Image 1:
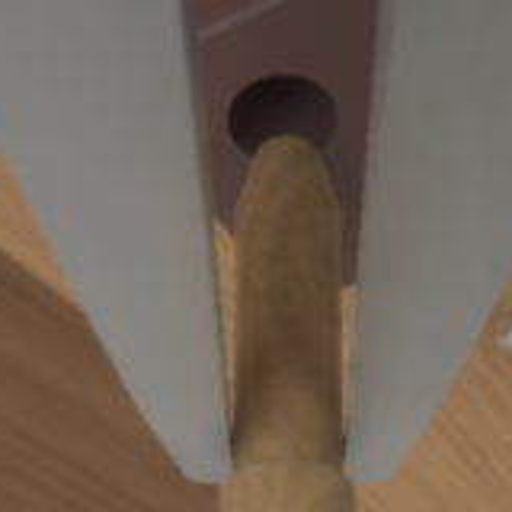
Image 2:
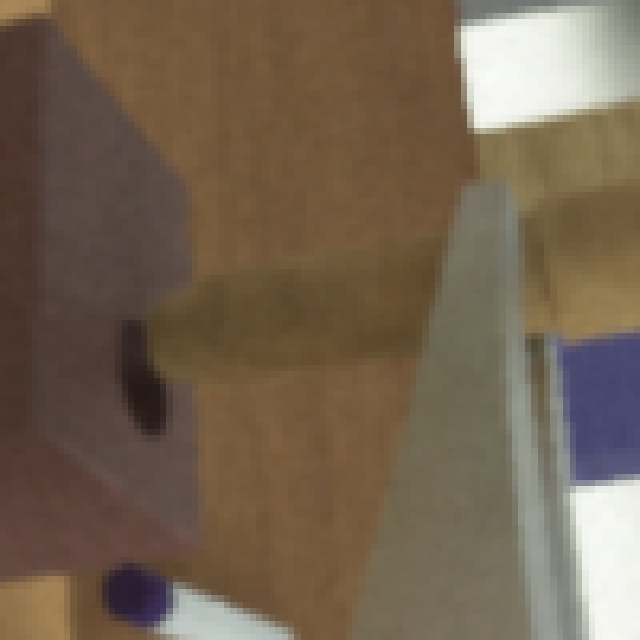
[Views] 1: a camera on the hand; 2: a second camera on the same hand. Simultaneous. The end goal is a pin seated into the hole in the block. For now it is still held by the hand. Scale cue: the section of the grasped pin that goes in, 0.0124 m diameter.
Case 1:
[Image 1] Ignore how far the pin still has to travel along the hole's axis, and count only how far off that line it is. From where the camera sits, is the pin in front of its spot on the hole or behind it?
behind

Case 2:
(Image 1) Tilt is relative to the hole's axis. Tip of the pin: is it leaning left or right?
Right.

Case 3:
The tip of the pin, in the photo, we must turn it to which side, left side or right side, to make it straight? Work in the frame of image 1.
left
